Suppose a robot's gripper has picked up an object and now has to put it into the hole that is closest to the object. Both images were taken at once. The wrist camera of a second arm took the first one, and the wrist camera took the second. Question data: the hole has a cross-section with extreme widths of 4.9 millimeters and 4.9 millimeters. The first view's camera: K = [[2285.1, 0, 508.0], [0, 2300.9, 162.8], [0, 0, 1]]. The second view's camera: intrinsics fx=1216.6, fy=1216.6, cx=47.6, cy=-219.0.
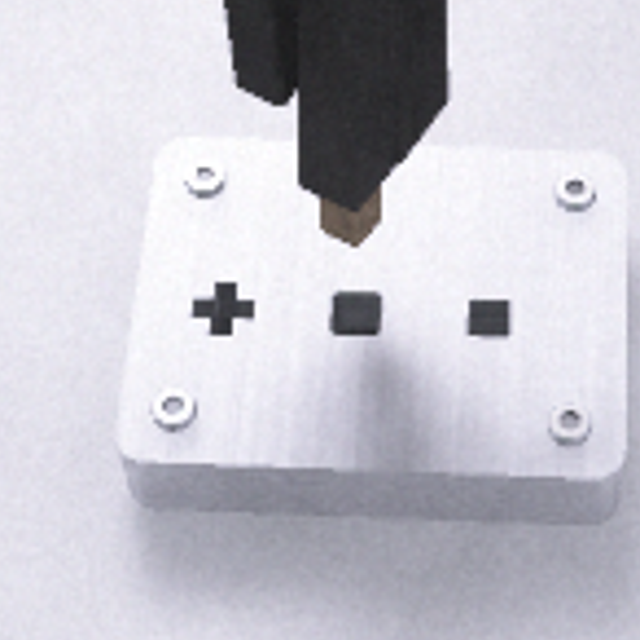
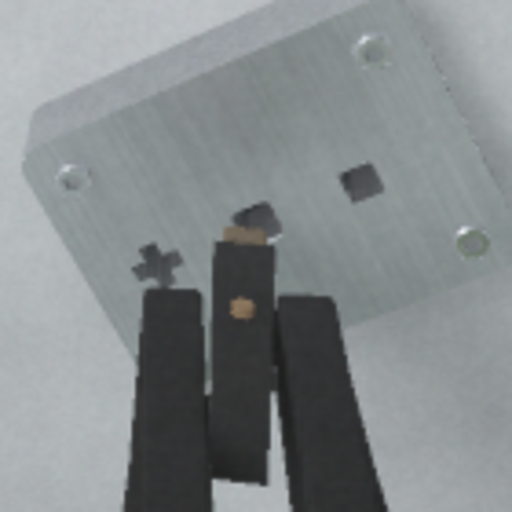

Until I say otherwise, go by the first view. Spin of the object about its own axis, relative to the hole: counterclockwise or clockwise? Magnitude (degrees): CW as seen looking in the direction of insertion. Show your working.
Across its tip, its midline runs from (333, 219) to (369, 235)
Matched to the hole, that would run from (330, 226) to (372, 228)
So it's rolled about 28° clockwise
Answer: Clockwise, 28°
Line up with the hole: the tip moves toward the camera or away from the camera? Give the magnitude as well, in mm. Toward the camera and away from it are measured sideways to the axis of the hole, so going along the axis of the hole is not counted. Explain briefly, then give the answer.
The first view: tip at (351, 227), hole at (356, 313)
The second view: tip at (244, 245), hole at (257, 225)
Let g be the gap along the axis, d the offset away from the first view's camera, and s the offset to the right in the first view
s ≈ 0.2 mm
In the first view it looks 8.4 mm out along the axis: 0.52 g + 0.86 d = 8.4
In the second view it looks 2.0 mm out along the axis: 0.57 g - 0.73 d - 0.38 s = 2.0
Solving: g = 9.1 mm, d = 4.3 mm
Answer: Toward, 4.3 mm
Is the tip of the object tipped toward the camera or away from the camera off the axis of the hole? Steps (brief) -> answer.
If it were straight, the object would be seen about 33° from end-on
It's seen about 43° from end-on
Its rear end leans 43 - 33 = 10° away from the camera, so its tip points toward the camera
Answer: Toward
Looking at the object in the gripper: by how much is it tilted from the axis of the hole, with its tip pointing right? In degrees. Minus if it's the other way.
-1
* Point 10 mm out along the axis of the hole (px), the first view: (351, 259)
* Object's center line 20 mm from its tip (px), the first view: (344, 77)
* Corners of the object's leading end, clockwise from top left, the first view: (345, 206), (380, 222), (357, 249), (321, 232)
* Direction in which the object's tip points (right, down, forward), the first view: [-0.02, 0.71, 0.71]
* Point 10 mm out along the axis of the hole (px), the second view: (265, 279)
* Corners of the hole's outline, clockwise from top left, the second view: (230, 216), (267, 201), (285, 233), (248, 248)
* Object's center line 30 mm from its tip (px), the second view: (239, 406)
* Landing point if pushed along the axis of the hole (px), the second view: (239, 198)
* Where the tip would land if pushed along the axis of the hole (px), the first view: (355, 277)
